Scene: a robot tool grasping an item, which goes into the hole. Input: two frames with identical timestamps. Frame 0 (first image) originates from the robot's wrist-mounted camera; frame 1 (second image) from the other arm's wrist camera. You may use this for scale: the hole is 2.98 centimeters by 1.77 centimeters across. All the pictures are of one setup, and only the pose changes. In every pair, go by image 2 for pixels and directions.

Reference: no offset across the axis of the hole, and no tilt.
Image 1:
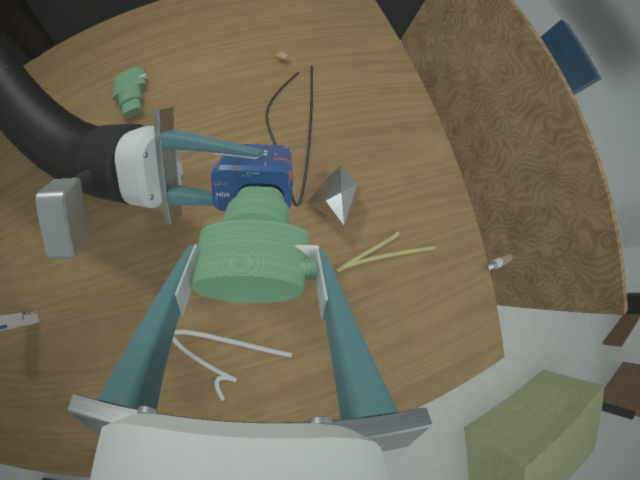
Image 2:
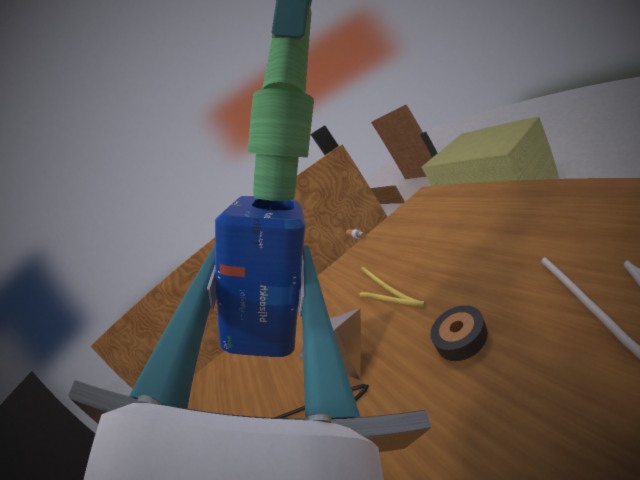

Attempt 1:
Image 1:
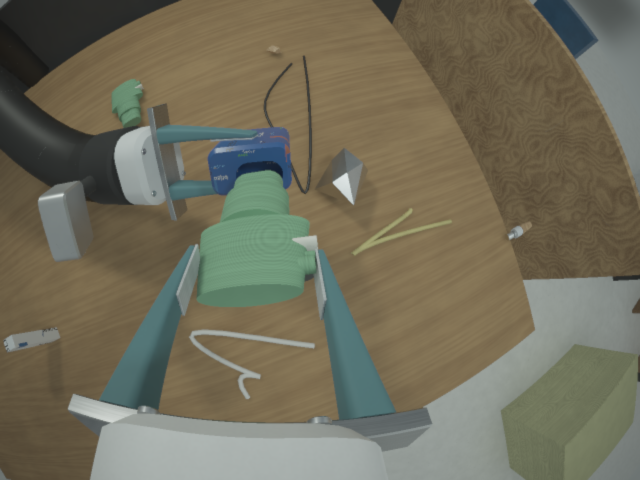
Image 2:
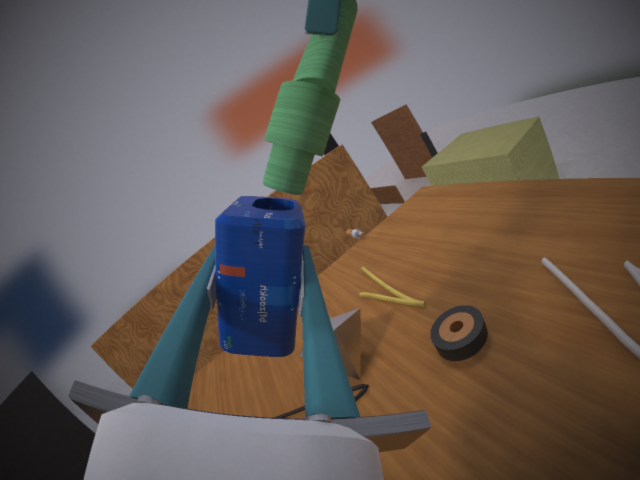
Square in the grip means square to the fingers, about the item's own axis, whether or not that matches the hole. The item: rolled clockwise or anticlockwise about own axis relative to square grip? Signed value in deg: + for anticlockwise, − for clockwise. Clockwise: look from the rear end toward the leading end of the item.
11
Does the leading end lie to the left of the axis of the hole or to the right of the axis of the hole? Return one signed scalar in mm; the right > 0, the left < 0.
2.9
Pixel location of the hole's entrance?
(273,203)
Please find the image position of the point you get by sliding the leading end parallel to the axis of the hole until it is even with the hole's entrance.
(280,204)
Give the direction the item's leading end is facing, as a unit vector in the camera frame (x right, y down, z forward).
[-0.29, 0.92, 0.26]

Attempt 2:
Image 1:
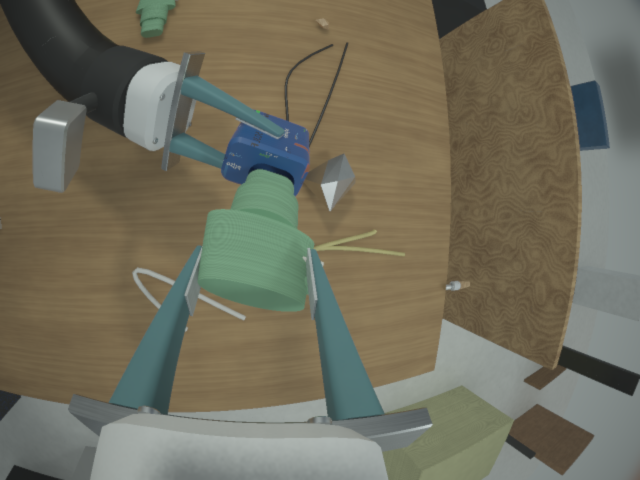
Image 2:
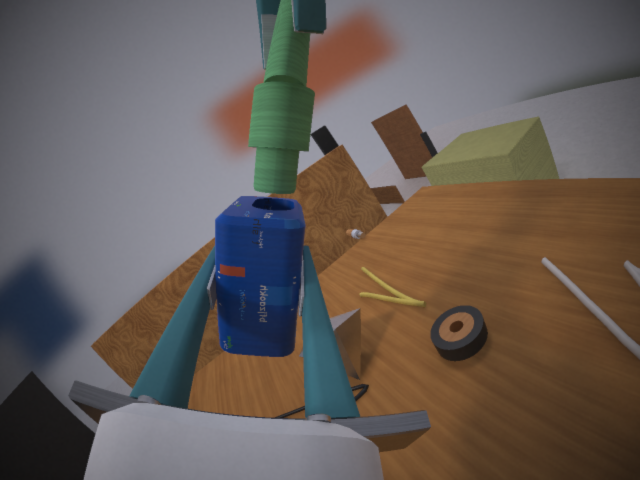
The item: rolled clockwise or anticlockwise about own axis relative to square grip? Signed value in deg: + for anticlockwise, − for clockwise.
-17
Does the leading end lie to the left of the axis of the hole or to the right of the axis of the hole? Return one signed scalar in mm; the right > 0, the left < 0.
0.0
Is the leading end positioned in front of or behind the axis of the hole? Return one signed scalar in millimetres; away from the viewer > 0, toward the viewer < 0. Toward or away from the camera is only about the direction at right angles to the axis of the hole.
0.1
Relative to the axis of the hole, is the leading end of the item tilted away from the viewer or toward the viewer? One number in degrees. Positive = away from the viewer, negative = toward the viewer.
0
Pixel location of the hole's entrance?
(273,203)
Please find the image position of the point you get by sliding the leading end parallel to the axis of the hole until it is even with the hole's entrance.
(274,203)
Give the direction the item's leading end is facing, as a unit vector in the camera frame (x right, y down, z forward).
[-0.11, 0.95, 0.28]

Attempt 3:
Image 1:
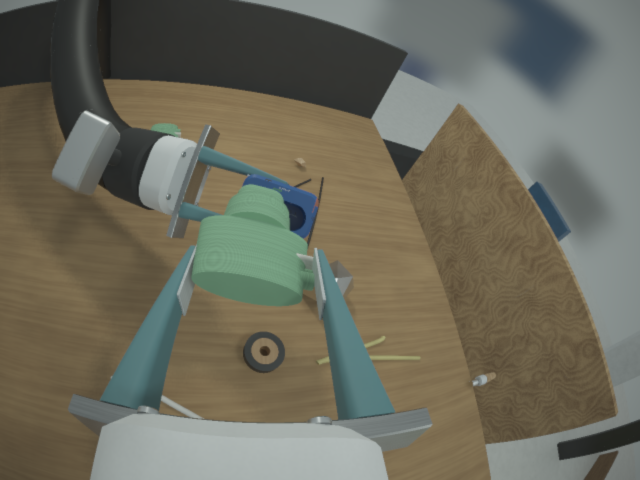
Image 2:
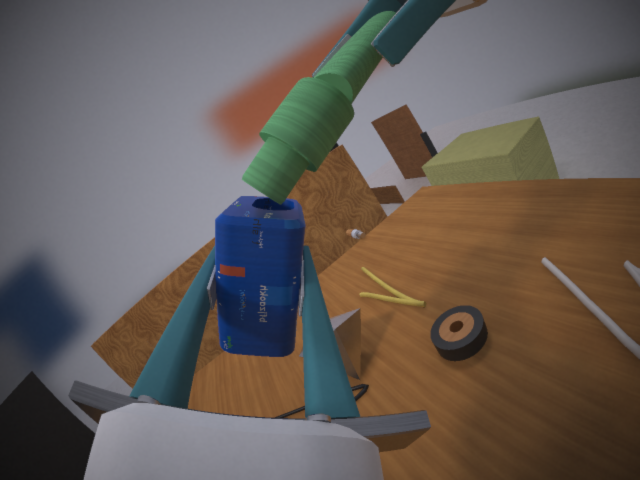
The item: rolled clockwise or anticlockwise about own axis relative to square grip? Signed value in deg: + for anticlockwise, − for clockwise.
-13
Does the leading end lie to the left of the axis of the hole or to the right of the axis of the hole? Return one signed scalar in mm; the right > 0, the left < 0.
-5.4
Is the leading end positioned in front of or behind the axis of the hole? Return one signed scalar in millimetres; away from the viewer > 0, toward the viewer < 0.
-16.7
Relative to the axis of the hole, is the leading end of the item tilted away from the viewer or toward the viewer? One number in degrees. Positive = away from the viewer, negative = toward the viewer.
-7
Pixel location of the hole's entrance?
(273,203)
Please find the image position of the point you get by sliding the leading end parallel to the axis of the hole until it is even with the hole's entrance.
(260,210)
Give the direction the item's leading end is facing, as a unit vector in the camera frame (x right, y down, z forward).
[-0.55, 0.83, 0.05]

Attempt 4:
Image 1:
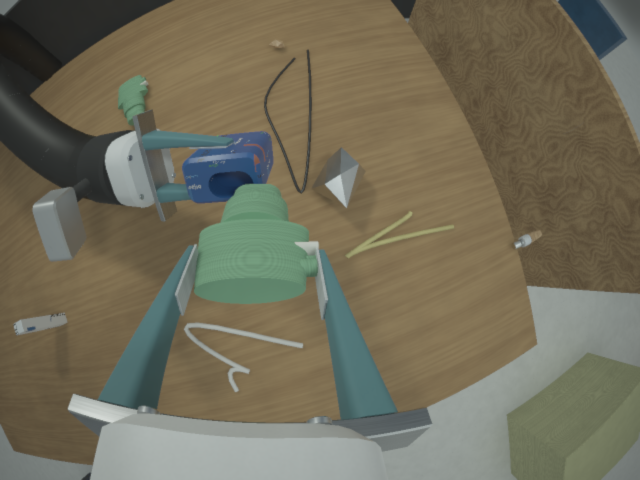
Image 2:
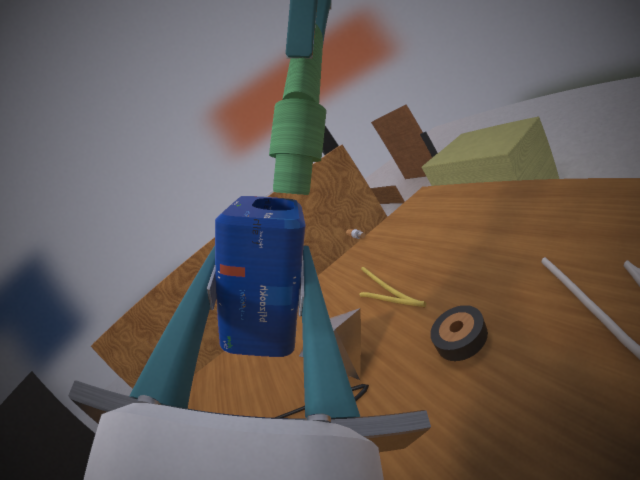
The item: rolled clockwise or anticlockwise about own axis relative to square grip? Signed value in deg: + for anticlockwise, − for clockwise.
3
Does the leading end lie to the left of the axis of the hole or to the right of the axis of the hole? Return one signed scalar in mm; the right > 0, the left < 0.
7.8
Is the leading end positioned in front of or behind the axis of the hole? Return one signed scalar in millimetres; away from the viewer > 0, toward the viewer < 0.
16.9
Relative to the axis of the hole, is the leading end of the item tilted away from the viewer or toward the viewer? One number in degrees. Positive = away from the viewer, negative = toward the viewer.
-6
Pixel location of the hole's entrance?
(273,203)
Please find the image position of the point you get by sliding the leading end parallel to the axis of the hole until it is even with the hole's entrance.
(291,198)
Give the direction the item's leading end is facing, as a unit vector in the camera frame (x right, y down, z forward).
[-0.10, 0.98, 0.17]
